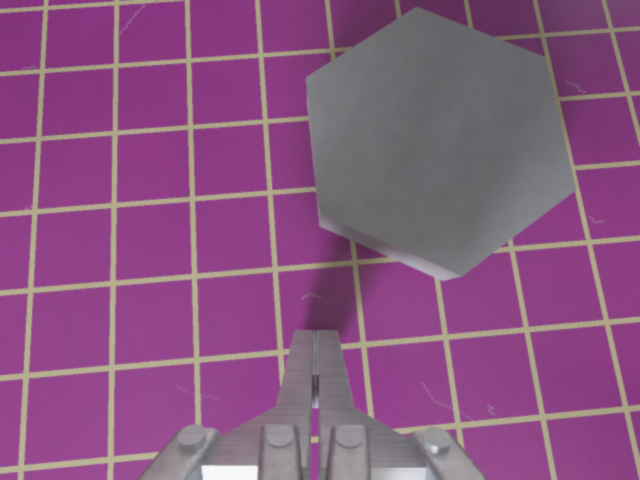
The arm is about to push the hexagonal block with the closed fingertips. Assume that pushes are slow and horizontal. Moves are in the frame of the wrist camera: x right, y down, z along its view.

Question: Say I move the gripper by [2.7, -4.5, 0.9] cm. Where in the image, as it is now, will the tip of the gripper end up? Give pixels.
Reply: [406, 186]

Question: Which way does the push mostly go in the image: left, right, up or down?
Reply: up

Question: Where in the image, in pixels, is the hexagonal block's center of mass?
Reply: [429, 143]

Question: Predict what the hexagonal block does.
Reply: It slides along with almost no turn.
